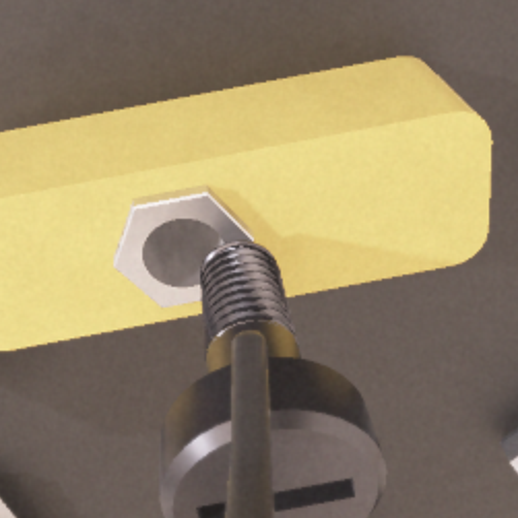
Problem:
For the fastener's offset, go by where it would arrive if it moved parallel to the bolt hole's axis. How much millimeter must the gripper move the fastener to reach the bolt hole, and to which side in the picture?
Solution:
10.4 mm to the left

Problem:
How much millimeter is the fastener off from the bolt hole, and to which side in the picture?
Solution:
10.4 mm to the right

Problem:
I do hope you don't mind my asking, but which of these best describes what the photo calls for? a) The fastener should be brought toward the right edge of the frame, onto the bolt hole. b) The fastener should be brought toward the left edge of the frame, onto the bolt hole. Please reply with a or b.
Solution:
b

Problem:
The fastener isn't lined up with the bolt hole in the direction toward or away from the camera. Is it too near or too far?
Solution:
Too far

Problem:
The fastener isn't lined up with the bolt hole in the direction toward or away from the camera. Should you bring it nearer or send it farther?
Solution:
Nearer
